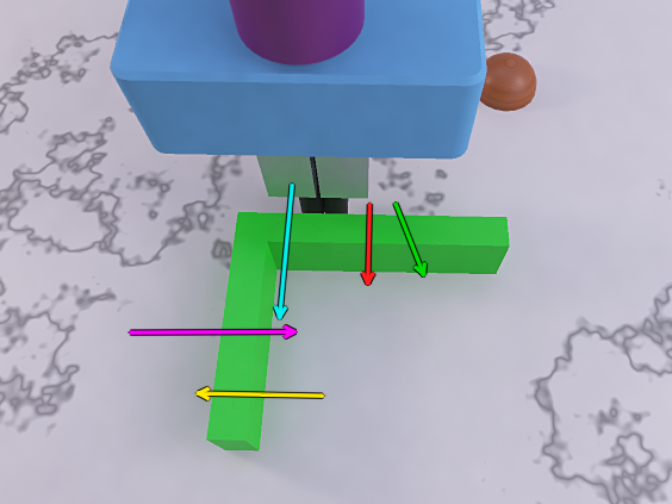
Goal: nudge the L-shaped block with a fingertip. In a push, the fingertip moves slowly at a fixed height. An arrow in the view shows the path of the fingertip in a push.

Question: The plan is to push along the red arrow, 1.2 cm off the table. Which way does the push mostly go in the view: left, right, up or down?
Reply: down

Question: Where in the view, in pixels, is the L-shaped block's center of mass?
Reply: (322, 283)

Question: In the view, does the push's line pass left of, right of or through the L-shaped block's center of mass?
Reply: Right of it

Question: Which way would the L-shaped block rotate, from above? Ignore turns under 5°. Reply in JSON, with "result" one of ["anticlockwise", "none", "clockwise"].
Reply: {"result": "clockwise"}
